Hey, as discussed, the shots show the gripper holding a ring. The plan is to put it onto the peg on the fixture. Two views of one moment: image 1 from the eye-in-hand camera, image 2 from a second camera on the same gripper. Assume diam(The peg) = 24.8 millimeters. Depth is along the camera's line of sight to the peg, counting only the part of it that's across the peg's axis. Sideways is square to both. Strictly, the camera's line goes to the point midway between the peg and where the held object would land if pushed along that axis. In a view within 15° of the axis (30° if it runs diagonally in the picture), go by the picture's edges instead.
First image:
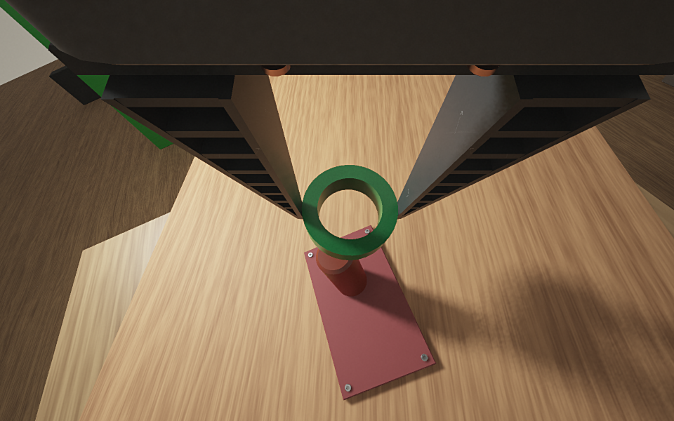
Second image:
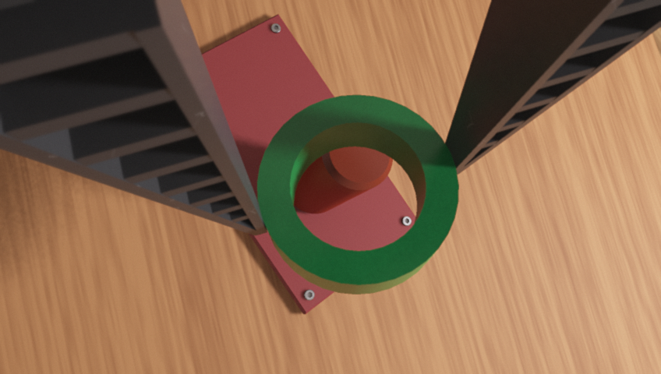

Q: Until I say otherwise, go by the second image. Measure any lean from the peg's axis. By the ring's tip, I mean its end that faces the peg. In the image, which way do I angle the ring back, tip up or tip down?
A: Tip up
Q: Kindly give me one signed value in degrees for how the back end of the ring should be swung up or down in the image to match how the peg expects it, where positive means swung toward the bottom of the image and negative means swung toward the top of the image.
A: +16°
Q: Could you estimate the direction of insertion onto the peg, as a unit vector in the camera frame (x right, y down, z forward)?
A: [-0.29, 0.19, 0.94]
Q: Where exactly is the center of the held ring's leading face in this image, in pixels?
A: (355, 203)
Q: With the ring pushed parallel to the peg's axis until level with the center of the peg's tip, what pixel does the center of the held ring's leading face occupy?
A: (339, 210)
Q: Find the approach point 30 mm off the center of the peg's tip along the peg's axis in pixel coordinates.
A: (398, 123)
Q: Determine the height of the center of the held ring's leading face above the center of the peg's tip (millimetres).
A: 14.7 mm
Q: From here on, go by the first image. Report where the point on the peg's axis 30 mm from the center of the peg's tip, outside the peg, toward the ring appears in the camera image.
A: (319, 232)
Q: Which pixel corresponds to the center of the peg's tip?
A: (333, 253)
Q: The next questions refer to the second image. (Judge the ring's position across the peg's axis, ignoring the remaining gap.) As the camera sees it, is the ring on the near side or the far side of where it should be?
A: the near side
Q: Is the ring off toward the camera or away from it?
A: toward
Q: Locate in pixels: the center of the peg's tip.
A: (360, 151)
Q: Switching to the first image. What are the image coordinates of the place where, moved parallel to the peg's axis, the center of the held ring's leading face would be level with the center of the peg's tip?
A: (353, 228)
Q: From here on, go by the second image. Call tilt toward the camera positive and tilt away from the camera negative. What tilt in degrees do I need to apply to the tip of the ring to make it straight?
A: +10°
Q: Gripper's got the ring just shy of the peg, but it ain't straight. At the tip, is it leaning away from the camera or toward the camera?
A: Away
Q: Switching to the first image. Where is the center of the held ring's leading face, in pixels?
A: (348, 216)
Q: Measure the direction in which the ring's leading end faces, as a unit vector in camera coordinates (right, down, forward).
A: [0.00, 0.33, 0.94]
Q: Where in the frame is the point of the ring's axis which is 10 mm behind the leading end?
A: (349, 211)
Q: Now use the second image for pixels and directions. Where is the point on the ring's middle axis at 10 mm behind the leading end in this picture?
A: (356, 191)
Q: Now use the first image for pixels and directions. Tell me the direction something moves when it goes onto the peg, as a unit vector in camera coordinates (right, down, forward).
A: [0.24, 0.52, 0.82]
